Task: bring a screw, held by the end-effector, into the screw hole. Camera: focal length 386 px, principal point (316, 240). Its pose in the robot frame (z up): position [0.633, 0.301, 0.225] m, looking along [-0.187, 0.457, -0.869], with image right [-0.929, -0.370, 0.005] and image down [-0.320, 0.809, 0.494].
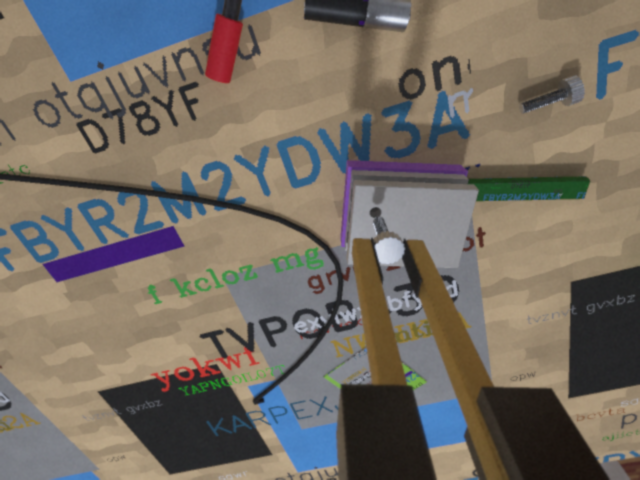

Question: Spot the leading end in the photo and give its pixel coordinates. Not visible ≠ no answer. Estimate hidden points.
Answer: (378, 221)
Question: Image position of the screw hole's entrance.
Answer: (375, 212)
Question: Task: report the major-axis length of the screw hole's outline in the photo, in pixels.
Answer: 12 px
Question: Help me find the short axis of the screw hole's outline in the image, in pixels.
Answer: 11 px
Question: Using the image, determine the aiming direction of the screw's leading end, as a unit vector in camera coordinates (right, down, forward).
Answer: [-0.03, -0.52, 0.85]
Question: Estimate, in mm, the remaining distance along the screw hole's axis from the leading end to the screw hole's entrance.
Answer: 10 mm
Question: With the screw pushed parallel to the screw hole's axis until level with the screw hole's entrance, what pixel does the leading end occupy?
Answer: (375, 212)
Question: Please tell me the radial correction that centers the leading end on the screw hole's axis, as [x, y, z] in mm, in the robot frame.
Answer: [0.0, 0.2, 0.0]
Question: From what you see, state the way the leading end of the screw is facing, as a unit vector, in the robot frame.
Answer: [0.03, -0.02, -1.00]
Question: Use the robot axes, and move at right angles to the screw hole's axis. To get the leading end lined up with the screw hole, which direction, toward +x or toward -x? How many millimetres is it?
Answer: 0 mm
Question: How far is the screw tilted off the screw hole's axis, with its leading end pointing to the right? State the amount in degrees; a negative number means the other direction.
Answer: -1
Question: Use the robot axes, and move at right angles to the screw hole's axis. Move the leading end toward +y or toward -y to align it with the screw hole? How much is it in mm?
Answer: 0 mm
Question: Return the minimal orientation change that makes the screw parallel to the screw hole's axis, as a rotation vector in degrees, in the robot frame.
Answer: [1, 2, 0]
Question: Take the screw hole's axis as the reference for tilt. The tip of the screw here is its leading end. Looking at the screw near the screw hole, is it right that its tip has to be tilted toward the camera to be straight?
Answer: No
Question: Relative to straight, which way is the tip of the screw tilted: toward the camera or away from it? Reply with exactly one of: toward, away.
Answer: toward
